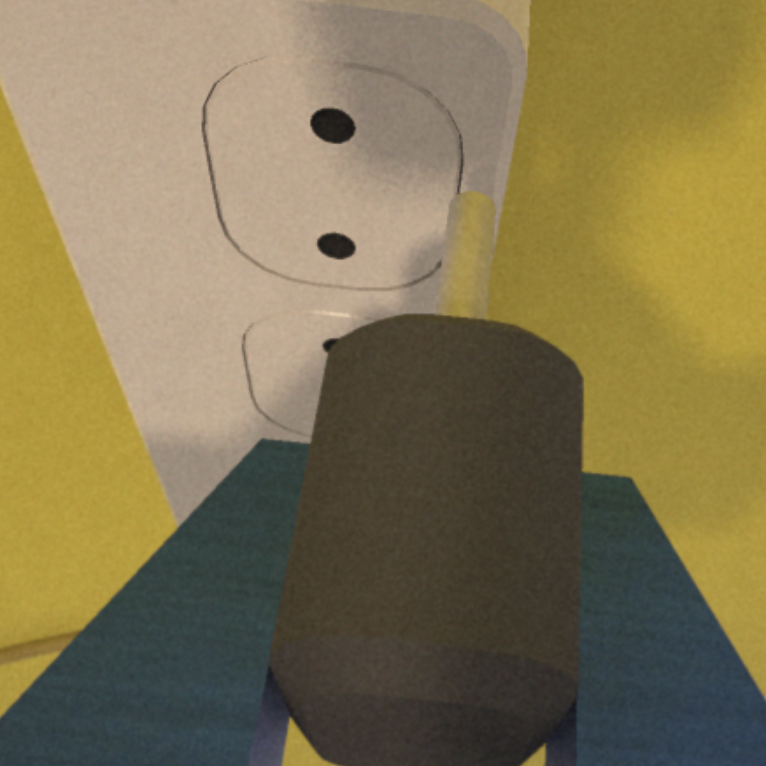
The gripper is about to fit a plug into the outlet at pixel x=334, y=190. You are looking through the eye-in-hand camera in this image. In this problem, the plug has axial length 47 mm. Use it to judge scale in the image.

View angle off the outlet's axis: 46°
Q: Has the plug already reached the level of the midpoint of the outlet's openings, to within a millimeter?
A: No
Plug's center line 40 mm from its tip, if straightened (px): (434, 657)
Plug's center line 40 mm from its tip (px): (425, 657)
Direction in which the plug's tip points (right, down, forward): [0.09, -0.85, 0.51]
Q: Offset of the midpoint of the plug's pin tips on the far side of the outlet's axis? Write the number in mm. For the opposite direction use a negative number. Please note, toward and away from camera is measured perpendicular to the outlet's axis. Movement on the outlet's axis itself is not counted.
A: -6.8
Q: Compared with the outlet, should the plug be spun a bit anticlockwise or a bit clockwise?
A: clockwise
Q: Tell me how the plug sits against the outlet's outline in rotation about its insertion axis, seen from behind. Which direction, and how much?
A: Counterclockwise, 2 degrees
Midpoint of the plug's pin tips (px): (465, 270)
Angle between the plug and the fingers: 0°
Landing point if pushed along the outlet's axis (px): (474, 167)
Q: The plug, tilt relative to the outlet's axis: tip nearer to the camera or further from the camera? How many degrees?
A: 0°
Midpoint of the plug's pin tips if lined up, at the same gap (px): (316, 290)
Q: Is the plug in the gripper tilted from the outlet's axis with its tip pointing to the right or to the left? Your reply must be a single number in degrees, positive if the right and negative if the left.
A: 1
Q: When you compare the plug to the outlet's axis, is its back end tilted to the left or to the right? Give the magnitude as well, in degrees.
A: Left, 1°
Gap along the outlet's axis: 14.7 mm
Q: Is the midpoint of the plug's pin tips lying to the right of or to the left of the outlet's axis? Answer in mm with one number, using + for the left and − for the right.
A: -15.1
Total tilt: 1°
